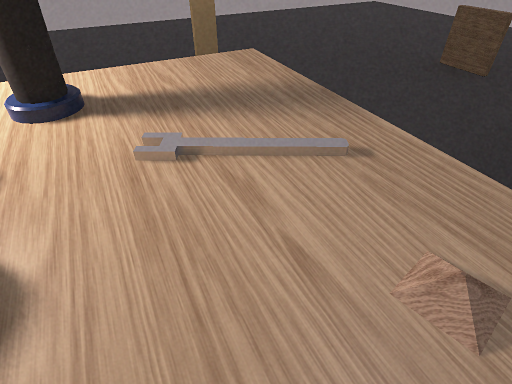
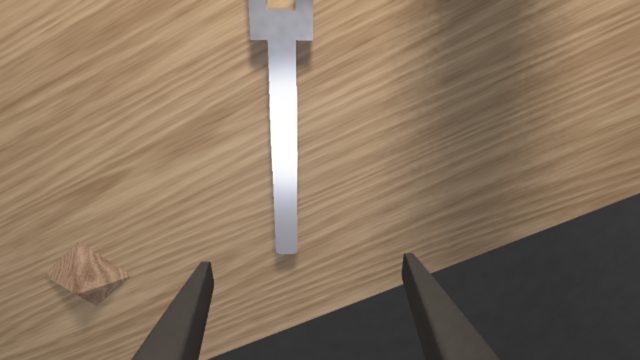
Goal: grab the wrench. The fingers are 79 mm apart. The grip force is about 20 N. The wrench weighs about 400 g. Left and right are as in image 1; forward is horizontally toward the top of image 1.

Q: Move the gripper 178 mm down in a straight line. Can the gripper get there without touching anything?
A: No.
